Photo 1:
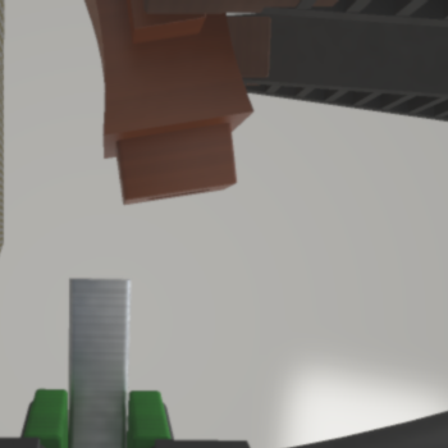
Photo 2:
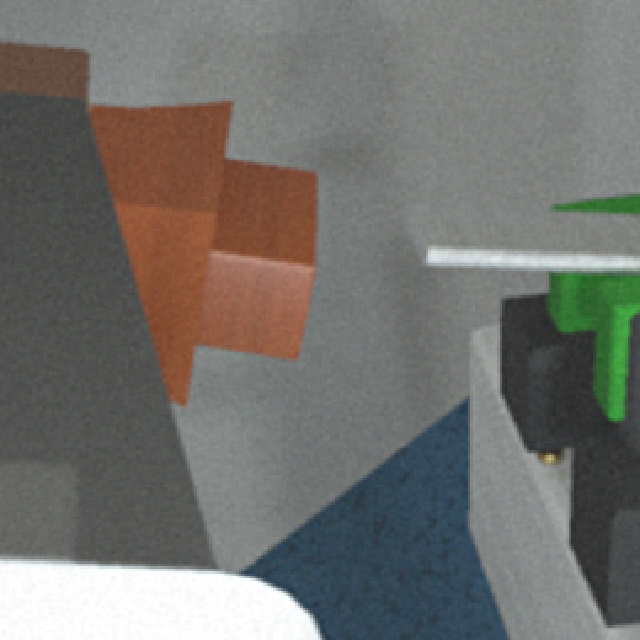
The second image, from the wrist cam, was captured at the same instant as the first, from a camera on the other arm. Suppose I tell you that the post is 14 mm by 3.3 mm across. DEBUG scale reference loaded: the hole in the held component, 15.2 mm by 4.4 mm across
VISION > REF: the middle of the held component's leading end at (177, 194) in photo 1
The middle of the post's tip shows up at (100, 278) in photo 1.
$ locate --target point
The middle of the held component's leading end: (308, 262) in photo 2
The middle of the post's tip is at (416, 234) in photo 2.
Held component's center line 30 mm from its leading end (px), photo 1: (159, 57)
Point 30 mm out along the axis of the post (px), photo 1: (102, 139)
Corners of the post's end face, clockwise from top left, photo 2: (407, 200), (429, 249), (425, 270), (403, 219)
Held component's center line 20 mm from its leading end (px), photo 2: (154, 238)
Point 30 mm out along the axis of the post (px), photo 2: (208, 224)
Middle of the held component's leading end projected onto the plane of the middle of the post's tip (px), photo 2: (452, 268)
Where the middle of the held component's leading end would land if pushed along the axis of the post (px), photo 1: (173, 278)

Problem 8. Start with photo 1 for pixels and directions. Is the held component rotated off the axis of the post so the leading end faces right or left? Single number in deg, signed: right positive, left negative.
10

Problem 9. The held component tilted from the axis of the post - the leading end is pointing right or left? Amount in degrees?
Right, 10°

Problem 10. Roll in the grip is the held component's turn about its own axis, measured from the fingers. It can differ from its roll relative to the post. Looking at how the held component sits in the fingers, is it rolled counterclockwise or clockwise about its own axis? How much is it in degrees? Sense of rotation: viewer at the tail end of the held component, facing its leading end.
0°

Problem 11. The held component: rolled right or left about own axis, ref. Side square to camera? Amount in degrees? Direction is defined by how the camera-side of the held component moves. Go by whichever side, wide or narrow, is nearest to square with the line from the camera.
Right, 8°

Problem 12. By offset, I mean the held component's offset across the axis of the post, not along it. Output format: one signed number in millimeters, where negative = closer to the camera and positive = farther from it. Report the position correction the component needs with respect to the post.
-6.5

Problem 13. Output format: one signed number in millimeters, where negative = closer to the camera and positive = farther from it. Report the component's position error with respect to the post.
6.5

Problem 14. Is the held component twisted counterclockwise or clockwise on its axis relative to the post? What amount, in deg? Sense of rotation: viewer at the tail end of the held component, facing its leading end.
Clockwise, 1°

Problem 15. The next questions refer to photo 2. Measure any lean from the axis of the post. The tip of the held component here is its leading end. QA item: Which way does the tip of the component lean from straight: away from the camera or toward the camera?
The tip leans 8° toward the camera.
